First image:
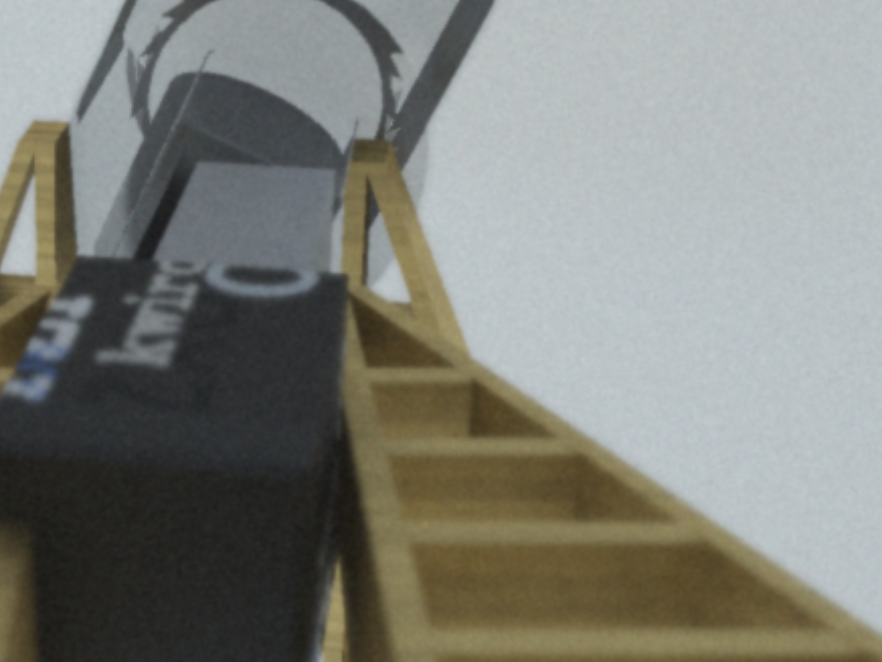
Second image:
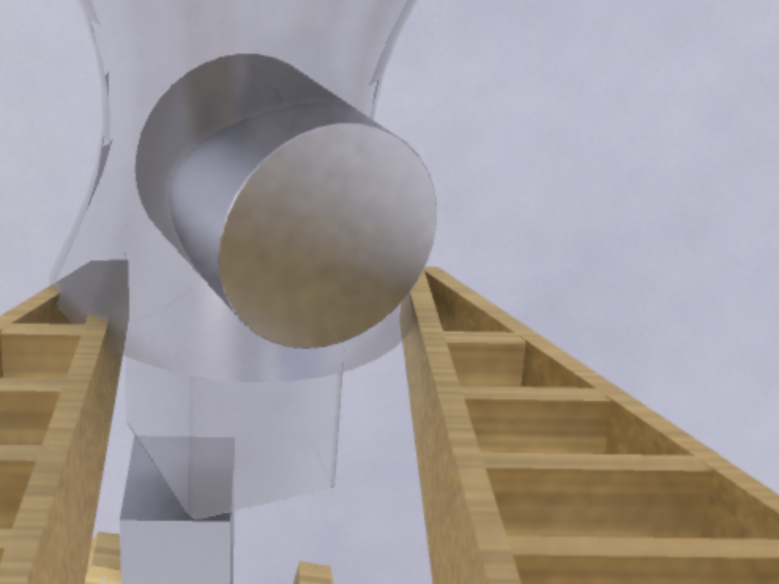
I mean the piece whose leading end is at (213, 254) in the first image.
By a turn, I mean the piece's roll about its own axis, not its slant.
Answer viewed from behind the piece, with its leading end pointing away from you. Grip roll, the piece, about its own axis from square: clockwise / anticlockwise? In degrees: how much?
24 deg anticlockwise

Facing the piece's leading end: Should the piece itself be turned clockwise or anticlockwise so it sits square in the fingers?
Anticlockwise
